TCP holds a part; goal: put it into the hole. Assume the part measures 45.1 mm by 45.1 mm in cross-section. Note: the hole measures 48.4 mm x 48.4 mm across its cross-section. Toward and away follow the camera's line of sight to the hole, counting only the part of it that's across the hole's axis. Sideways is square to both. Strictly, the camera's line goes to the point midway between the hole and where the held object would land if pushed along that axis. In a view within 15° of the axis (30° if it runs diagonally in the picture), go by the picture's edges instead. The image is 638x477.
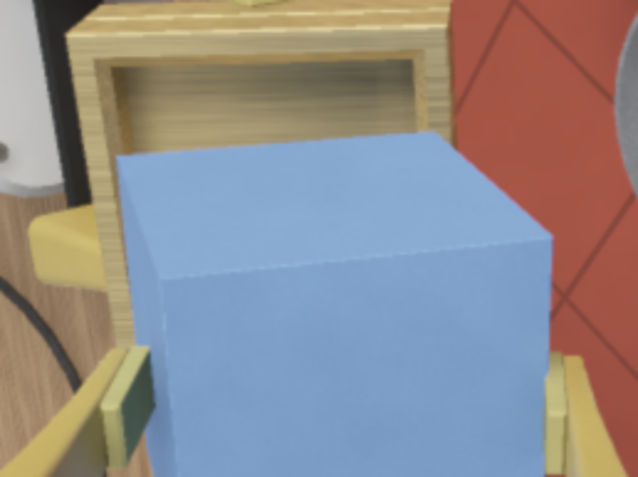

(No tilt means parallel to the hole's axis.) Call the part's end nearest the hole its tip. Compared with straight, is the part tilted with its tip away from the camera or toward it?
It's tilted with its tip away from the camera.
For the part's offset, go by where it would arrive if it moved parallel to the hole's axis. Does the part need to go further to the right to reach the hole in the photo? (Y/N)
N
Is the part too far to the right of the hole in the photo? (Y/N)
Y
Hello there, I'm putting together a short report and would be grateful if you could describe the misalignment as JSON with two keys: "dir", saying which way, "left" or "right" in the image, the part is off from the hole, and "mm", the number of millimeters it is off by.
{"dir": "right", "mm": 6.4}
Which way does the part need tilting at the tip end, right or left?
Right
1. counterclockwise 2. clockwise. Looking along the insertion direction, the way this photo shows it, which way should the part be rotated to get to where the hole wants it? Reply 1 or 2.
1
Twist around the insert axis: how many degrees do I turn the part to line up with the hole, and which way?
3°, counterclockwise
